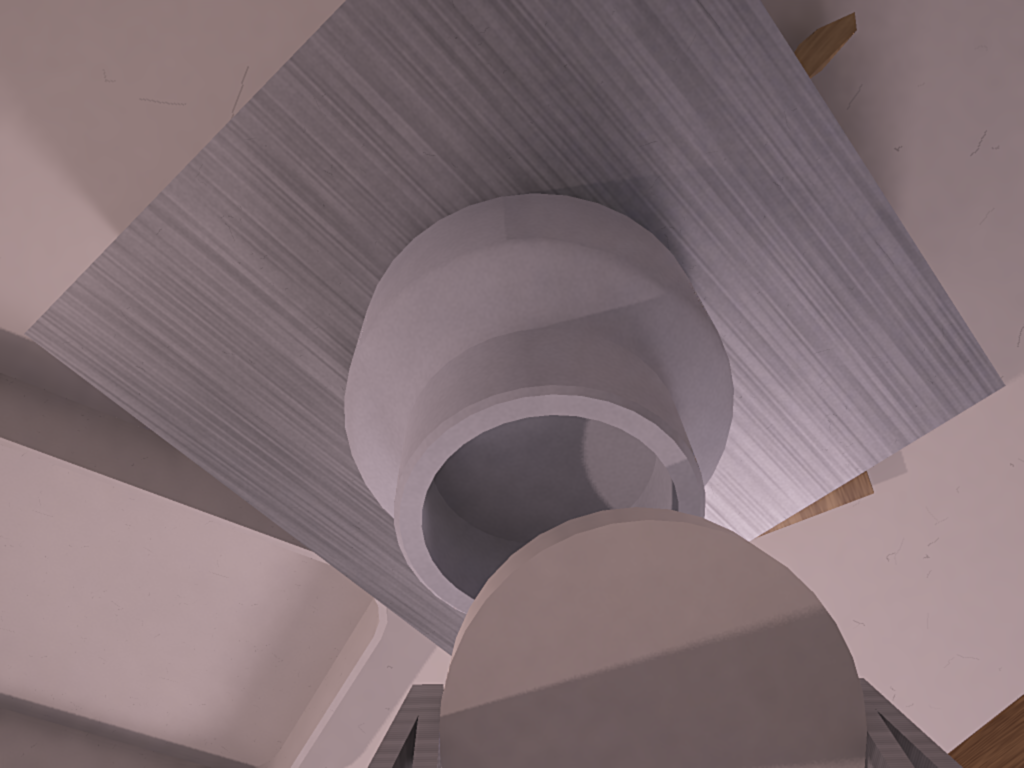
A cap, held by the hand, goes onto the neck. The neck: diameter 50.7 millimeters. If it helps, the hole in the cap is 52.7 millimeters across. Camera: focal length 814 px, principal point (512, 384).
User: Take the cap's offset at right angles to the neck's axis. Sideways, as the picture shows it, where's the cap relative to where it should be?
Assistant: Too far right

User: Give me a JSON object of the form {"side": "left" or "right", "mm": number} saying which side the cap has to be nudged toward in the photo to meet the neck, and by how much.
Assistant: {"side": "left", "mm": 9.3}

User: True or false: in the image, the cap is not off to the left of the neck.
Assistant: True

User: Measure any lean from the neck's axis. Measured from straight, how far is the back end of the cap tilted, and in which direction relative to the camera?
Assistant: 30°, toward the camera

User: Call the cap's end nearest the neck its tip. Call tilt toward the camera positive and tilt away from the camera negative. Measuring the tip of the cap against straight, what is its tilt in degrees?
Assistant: -30°

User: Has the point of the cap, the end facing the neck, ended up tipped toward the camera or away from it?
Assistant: Away from it

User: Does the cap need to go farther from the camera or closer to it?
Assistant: Closer to the camera, by 15.1 mm.

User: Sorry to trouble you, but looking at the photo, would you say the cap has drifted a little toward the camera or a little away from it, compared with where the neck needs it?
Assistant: away

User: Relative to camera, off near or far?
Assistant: Far
